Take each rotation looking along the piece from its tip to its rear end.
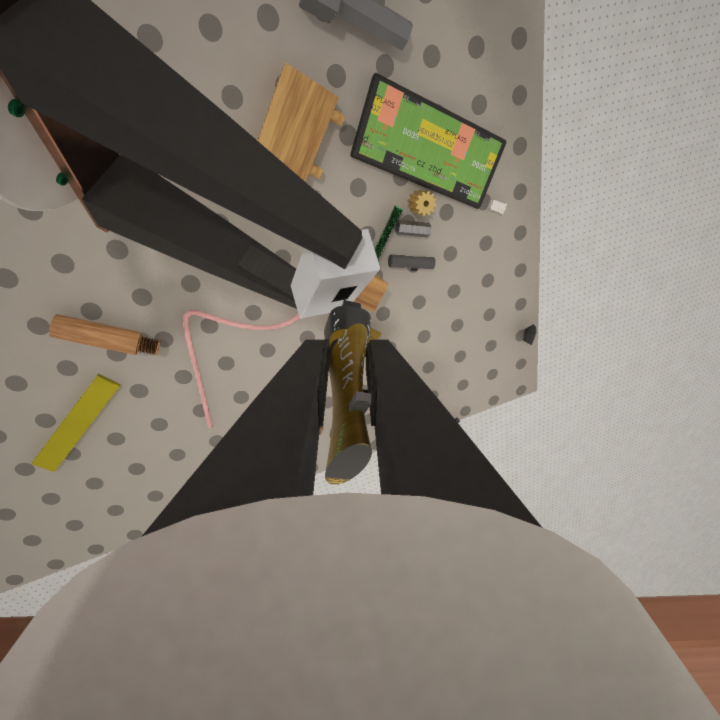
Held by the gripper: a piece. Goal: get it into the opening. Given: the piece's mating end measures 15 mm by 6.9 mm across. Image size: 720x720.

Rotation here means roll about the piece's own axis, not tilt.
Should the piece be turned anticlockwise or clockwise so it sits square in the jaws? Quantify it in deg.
15° clockwise
